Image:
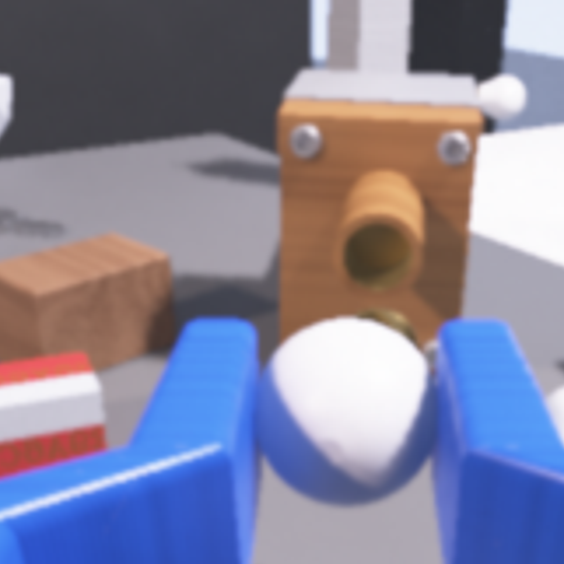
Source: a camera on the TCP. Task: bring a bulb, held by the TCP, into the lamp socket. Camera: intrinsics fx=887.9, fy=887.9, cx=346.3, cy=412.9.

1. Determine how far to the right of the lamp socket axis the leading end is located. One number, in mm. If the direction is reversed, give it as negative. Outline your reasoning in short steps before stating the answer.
Leading end at (378, 347), lamp socket at (377, 257)
Gap along the axis ≈ 41.8 mm
Pushed straight in, it lands at (386, 251)
Its miss has a component of 8.4 px right
Scale that way ≈ 5.42 px/mm
Offset = 8.4 / 5.42 = 1.5 mm
Answer: 1.5
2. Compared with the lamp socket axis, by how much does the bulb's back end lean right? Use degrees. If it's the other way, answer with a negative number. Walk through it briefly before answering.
Leading end at (378, 347)
30 mm back along its center line: (339, 428)
If it were straight, that would be at (369, 458)
The difference has a component of 32.7 px left
At about 8.84 px/mm, that's 32.7 / 8.84 = 3.7 mm
Its back end leans asin(3.7 / 30) = 7° that way, so its leading end points right
Answer: -7
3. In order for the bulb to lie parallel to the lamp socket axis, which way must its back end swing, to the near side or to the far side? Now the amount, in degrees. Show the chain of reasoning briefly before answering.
Leading end at (378, 347)
30 mm back along its center line: (339, 428)
If it were straight, that would be at (369, 458)
The difference has a component of 24.9 px to the near side
At about 7.55 px/mm, that's 24.9 / 7.55 = 3.3 mm
Its back end leans asin(3.3 / 30) = 6° that way, so its leading end points to the far side
Answer: far side, 6 degrees
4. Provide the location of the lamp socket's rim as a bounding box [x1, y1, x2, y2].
[342, 222, 412, 290]
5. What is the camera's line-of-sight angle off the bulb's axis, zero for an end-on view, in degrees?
20 degrees
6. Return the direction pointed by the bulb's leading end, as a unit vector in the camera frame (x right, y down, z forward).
[0.18, -0.37, 0.91]
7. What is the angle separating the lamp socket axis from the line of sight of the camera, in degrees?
19 degrees
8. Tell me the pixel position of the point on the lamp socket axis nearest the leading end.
(367, 354)
